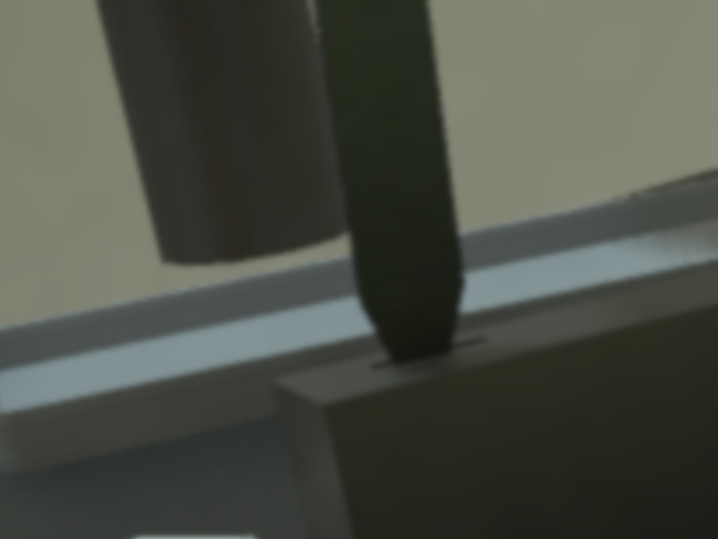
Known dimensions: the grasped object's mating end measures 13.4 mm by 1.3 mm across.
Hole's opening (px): (429, 352)
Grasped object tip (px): (422, 359)
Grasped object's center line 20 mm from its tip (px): (398, 190)
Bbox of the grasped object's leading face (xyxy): [393, 352, 451, 367]
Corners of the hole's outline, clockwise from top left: (366, 365), (481, 337), (491, 340), (375, 369)
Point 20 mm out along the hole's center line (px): (394, 185)

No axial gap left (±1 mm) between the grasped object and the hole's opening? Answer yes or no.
Yes
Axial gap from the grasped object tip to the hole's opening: 0.3 mm
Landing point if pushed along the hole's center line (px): (422, 362)

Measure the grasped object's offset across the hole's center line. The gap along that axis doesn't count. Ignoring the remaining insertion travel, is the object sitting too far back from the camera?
No.

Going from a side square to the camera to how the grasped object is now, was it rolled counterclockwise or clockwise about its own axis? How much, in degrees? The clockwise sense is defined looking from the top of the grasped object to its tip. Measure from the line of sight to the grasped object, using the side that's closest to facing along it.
24° counterclockwise

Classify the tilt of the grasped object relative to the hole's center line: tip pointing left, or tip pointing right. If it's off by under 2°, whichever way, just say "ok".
Left

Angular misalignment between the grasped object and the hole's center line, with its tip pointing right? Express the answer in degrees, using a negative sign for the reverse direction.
-4

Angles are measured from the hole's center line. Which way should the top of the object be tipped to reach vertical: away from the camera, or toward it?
away

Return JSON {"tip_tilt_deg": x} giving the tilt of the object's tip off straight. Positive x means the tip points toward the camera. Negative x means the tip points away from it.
{"tip_tilt_deg": -5}
